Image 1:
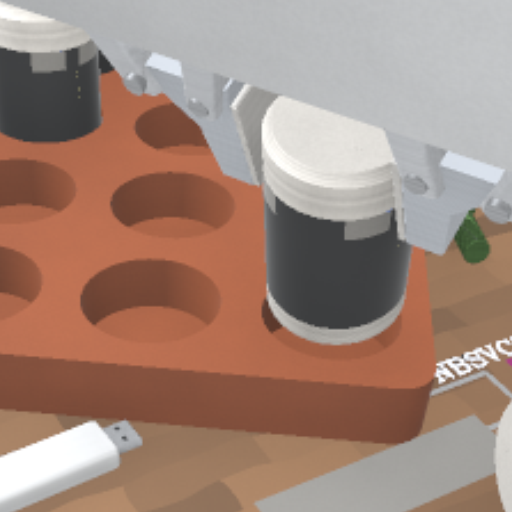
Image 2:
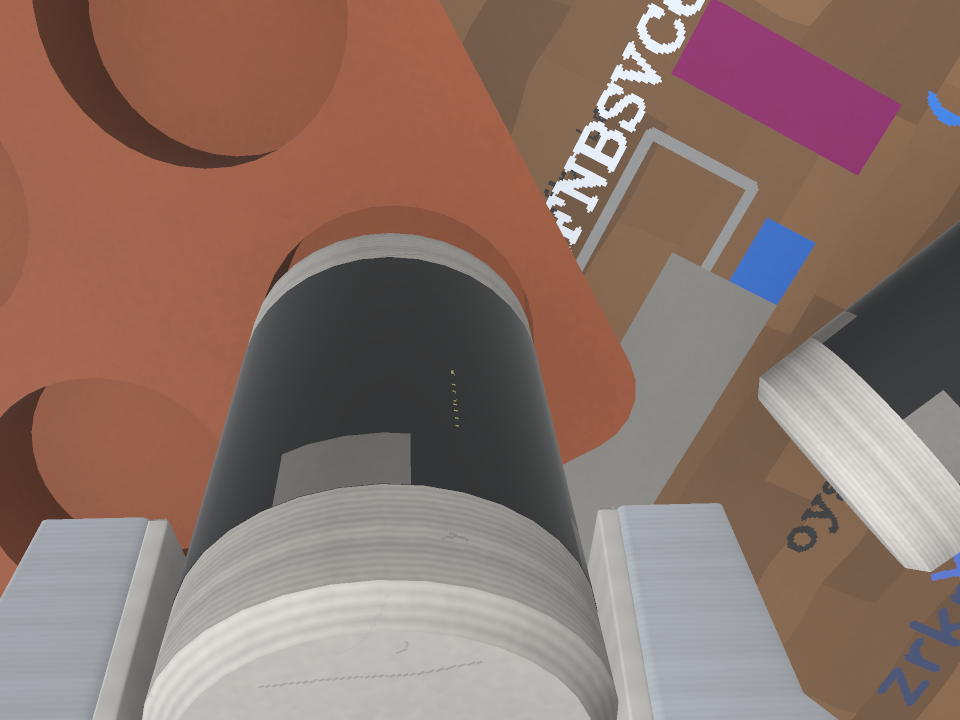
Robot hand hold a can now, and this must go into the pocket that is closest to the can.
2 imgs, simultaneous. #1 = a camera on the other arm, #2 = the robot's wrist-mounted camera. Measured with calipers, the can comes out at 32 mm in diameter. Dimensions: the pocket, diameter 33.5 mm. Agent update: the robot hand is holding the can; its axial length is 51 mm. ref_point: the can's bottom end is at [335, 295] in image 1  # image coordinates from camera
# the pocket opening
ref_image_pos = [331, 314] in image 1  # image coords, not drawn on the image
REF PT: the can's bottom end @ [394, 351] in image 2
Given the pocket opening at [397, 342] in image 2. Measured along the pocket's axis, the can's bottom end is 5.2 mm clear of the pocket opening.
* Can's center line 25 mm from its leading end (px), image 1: [339, 219]
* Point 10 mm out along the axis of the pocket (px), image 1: [336, 280]
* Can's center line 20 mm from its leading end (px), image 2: [392, 463]
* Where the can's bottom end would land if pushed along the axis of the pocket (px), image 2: [397, 338]
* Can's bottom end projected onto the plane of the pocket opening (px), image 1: [332, 313]
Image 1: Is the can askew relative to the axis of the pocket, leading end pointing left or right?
Right
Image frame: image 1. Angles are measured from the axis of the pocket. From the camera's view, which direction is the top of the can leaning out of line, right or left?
Left
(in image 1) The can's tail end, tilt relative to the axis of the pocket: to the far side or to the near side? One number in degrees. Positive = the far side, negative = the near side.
-14.3
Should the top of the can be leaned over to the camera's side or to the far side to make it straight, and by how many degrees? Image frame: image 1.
To the far side, 14.3 degrees.
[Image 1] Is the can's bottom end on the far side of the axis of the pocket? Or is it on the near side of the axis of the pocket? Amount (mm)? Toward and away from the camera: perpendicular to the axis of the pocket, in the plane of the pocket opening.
0.5 mm to the far side
